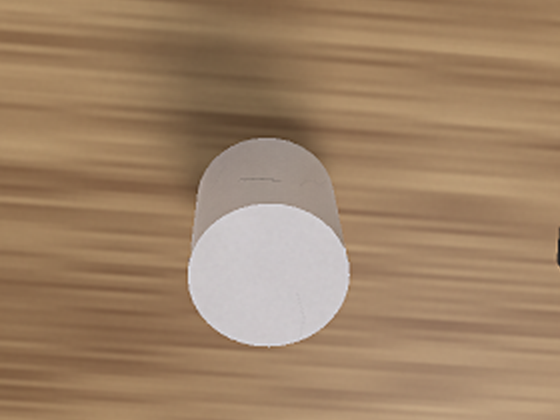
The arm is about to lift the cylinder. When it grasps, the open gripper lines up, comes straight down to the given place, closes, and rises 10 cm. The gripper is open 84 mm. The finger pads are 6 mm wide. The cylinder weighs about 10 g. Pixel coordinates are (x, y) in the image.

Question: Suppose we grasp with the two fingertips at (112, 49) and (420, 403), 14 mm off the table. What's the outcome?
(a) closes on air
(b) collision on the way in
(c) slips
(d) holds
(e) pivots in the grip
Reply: d
